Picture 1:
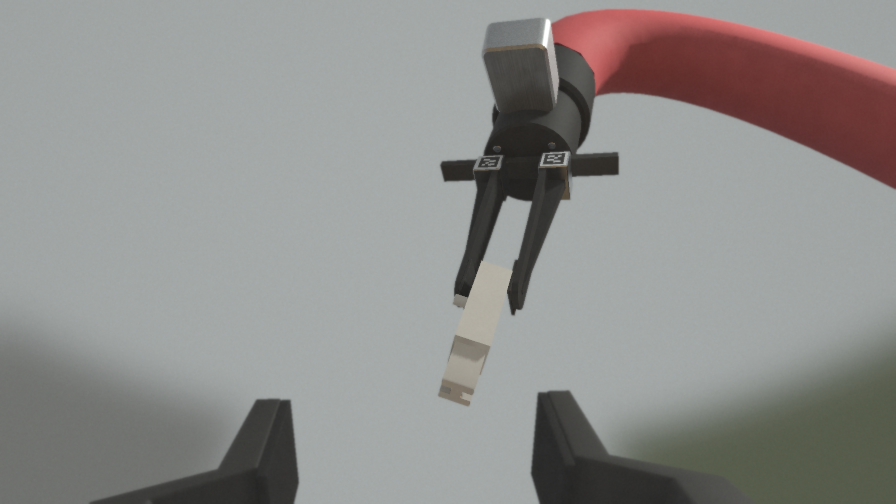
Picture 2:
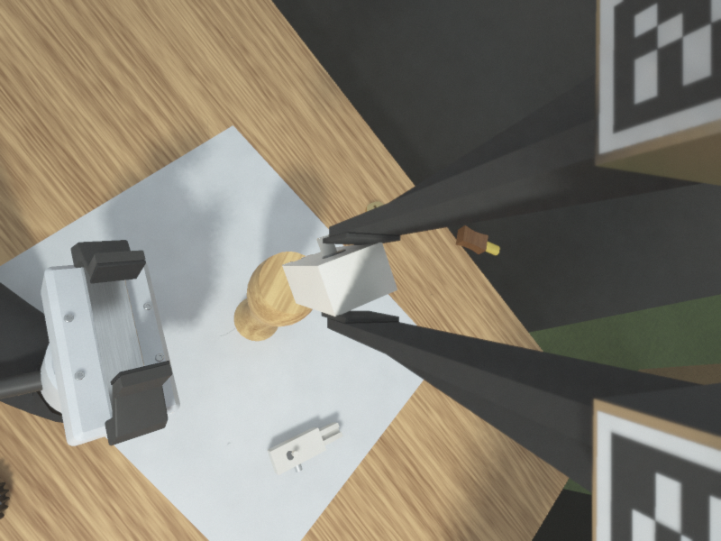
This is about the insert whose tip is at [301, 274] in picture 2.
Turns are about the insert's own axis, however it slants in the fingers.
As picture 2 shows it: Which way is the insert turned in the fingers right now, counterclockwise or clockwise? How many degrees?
Counterclockwise, 22 degrees
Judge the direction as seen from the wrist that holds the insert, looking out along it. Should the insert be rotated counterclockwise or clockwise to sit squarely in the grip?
Clockwise
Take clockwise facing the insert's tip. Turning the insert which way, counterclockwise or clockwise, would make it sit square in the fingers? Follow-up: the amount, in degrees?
Counterclockwise, 22 degrees
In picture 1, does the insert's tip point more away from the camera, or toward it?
Toward
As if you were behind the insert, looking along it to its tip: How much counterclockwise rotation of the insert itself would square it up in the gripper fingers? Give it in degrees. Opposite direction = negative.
-22
